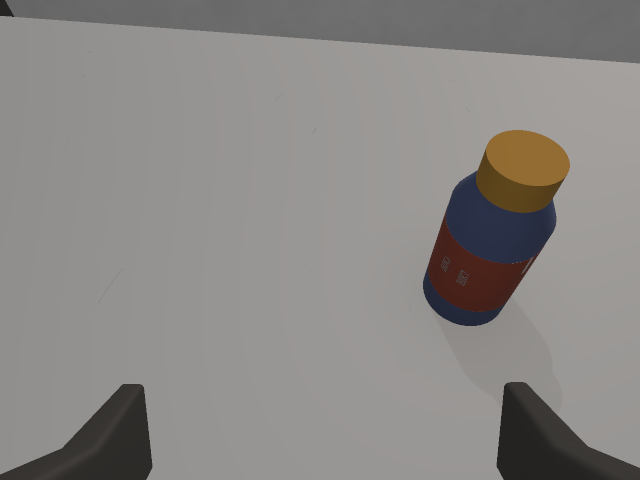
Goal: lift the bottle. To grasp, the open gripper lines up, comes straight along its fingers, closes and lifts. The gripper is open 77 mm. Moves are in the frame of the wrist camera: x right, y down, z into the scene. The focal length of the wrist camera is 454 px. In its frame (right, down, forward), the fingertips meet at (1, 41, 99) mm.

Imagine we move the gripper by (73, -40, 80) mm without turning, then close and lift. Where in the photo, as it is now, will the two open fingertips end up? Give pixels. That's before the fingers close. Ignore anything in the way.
(410, 242) and (605, 241)

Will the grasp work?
Yes.

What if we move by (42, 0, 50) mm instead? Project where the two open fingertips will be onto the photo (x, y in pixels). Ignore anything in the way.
(332, 365) and (567, 364)

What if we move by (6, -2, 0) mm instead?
(174, 420) and (526, 419)

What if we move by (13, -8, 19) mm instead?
(225, 367) and (520, 366)

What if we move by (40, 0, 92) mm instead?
(325, 337) and (508, 337)
